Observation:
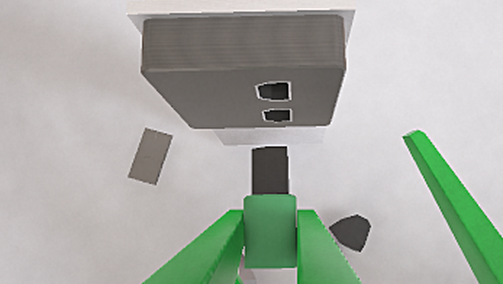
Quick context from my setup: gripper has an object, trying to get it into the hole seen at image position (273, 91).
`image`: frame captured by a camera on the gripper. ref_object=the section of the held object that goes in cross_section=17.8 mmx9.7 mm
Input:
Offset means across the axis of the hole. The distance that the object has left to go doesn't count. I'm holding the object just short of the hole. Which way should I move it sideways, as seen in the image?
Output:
Right.
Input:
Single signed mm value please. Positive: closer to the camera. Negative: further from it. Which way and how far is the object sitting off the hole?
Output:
21.1
